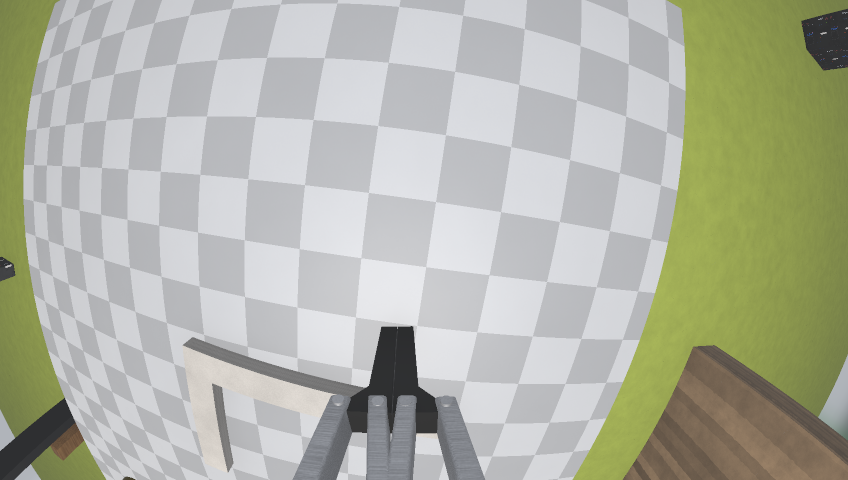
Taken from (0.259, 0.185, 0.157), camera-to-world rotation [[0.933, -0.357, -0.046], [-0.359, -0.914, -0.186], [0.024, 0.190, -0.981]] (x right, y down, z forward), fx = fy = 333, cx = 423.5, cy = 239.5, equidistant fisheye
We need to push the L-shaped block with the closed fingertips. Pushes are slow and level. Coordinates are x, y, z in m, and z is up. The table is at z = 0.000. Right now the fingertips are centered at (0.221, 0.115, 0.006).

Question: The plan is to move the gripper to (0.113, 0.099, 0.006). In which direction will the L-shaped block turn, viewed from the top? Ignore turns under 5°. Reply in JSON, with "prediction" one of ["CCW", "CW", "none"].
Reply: {"prediction": "none"}
